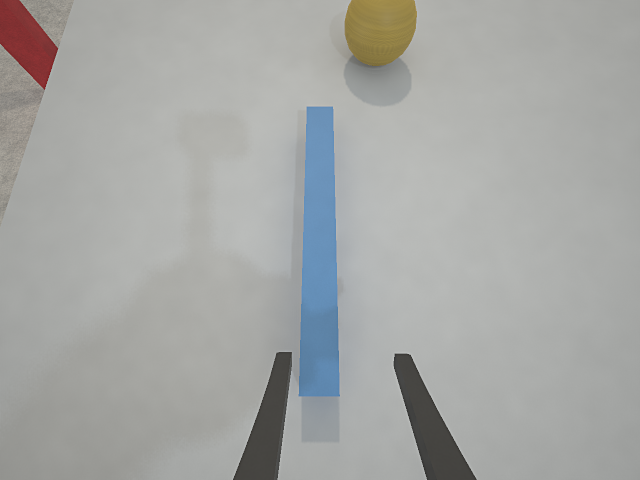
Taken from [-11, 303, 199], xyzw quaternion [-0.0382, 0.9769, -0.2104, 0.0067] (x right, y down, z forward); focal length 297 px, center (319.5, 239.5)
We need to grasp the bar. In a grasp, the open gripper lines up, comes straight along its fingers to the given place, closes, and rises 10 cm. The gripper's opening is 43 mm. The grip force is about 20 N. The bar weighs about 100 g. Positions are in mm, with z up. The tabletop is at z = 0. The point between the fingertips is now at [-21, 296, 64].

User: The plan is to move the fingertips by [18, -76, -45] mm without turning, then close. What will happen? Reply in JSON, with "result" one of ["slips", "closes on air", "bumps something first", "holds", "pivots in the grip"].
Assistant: {"result": "holds"}

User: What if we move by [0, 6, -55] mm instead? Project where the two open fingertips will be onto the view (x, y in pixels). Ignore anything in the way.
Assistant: [299, 372] and [373, 373]
